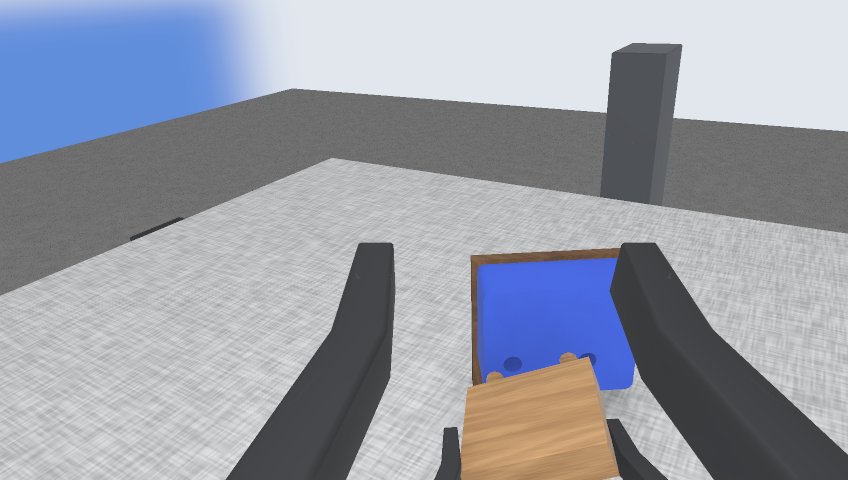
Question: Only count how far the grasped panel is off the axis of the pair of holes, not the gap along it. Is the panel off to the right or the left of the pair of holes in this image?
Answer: The left
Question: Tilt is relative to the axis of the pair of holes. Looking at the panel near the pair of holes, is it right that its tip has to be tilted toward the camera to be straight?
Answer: Yes
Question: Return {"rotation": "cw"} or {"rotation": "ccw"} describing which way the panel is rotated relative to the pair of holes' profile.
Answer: {"rotation": "ccw"}
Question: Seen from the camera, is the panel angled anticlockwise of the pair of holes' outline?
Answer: Yes
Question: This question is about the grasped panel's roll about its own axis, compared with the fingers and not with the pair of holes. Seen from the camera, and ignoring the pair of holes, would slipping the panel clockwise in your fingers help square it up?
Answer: Yes
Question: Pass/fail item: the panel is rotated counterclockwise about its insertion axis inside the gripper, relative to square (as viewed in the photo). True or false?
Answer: True
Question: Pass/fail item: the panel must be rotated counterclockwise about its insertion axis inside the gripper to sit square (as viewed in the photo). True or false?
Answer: False
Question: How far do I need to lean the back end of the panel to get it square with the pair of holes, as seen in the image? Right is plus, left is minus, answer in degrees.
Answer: 8°
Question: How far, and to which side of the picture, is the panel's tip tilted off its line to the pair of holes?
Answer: 8° to the right
